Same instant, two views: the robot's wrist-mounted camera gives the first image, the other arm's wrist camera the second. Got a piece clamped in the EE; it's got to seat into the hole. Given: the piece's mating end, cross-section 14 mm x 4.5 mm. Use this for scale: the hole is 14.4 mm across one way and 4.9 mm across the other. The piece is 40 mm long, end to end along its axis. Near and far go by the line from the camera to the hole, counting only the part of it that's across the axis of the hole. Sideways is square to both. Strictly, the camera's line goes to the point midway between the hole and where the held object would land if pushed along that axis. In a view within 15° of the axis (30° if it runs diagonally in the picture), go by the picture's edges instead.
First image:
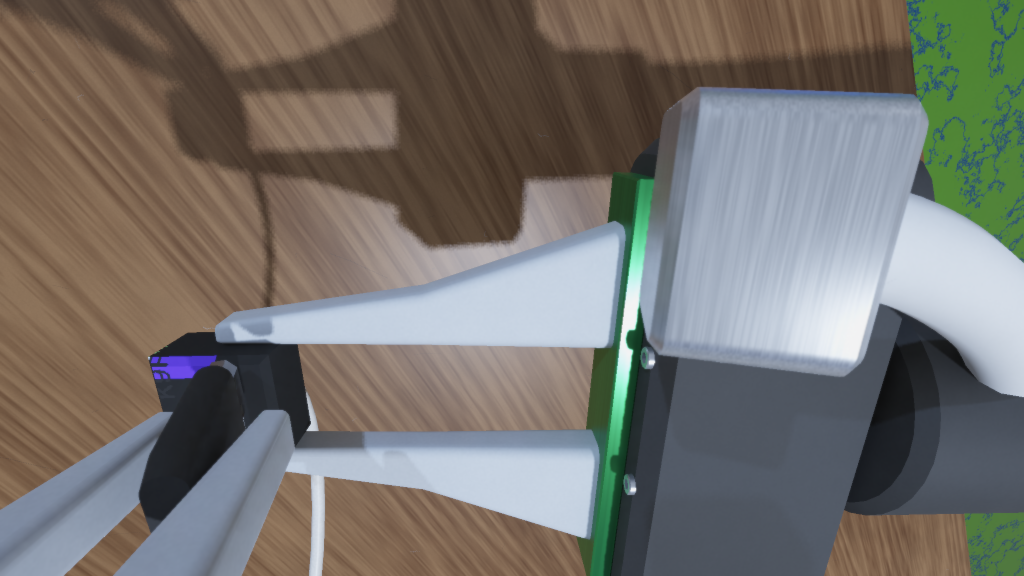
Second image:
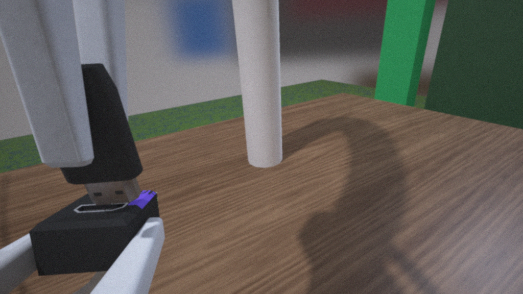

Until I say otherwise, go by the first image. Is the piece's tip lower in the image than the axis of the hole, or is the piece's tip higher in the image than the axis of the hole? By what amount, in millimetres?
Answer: higher, 2.9 mm
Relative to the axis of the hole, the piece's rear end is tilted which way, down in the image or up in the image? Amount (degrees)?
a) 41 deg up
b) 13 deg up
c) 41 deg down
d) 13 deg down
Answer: d
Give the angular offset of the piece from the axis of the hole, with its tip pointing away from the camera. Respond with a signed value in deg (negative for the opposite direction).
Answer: 13
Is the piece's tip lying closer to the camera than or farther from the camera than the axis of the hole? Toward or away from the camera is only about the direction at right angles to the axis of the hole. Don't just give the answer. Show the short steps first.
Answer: The first image: tip at [230, 388], hole at [227, 410]
The second image: tip at [116, 199], hole at [100, 207]
Let g be the gap along the axis, d the offset away from the first image's camera, and s the offset downward in the first image
s ≈ -2.9 mm
In the first image it looks -3.5 mm out along the axis: 0.67 g + 0.74 d + 0.01 s = -3.5
In the second image it looks 1.4 mm out along the axis: 0.94 g + 0.33 d - 0.06 s = 1.4
Solving: g = 4.3 mm, d = -8.6 mm
Answer: closer
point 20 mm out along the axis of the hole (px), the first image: [170, 466]
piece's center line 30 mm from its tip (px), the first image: [194, 481]
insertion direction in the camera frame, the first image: [0.00, -0.31, 0.95]
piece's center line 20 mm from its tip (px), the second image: [93, 143]
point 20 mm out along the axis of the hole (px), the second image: [90, 148]
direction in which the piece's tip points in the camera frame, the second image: [0.04, 0.87, 0.49]
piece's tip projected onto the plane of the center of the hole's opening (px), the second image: [118, 212]
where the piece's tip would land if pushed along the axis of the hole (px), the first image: [240, 379]
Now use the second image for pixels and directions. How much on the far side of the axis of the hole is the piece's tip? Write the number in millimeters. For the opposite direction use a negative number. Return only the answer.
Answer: -7.7
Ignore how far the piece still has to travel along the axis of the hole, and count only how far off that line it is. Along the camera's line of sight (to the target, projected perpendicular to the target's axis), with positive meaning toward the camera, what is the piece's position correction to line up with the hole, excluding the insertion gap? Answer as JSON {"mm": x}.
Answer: {"mm": -7.7}
